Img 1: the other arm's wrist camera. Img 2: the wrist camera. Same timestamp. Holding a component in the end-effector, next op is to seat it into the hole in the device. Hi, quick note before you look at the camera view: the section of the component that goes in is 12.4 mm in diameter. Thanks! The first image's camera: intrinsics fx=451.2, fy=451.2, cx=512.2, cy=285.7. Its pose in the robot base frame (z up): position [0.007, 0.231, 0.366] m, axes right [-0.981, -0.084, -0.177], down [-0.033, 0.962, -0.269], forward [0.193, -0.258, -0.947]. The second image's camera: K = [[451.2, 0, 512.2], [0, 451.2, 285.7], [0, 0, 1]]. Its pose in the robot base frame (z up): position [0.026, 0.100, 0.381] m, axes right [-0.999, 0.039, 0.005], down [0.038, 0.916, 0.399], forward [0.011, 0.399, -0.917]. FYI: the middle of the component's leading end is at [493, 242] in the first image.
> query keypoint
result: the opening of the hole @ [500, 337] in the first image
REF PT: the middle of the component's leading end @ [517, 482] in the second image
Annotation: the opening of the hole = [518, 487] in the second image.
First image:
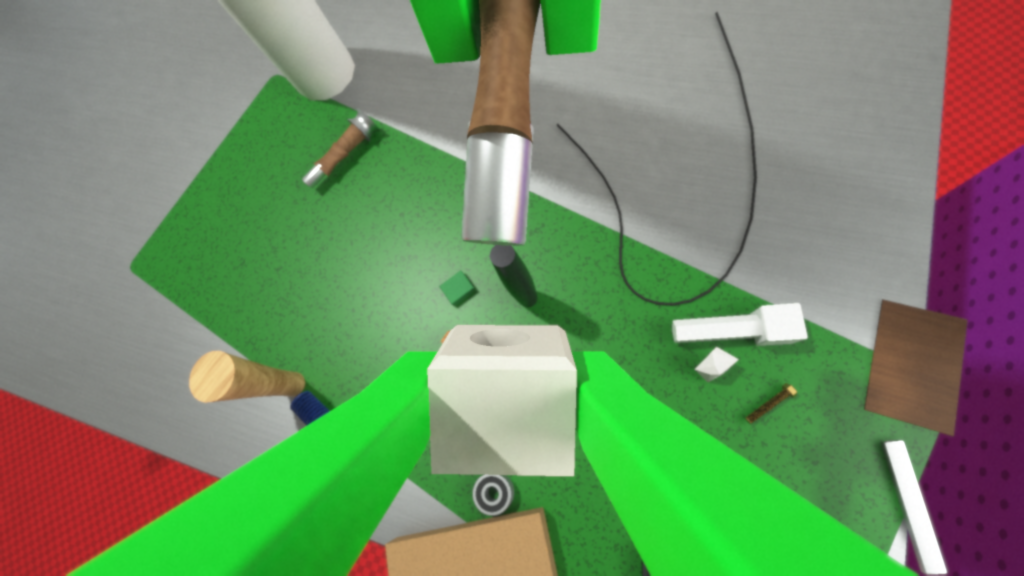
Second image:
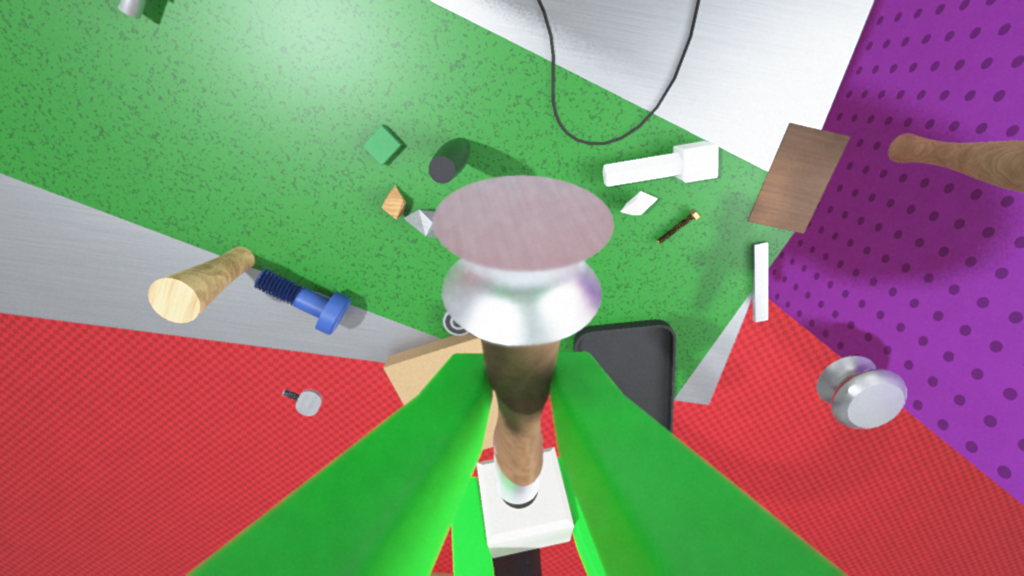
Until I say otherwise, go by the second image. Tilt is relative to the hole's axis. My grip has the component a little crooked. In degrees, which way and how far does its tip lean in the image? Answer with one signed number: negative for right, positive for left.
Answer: 3°
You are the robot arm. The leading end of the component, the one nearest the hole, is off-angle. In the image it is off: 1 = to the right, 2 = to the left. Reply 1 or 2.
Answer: 2
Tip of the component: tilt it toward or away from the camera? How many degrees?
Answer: Away, 9°
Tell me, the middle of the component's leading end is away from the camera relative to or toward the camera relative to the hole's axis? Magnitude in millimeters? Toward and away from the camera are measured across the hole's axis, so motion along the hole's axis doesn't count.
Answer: Toward, 4.6 mm
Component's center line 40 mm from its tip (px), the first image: [507, 31]
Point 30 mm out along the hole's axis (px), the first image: [498, 191]
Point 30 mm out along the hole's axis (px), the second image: [516, 453]
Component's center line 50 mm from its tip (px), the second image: [519, 367]
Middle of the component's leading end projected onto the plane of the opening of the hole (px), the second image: [518, 503]
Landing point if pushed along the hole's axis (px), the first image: [494, 343]
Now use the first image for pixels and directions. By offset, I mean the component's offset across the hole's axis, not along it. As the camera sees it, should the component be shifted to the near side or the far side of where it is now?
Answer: the far side
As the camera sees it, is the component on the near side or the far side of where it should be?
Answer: the near side
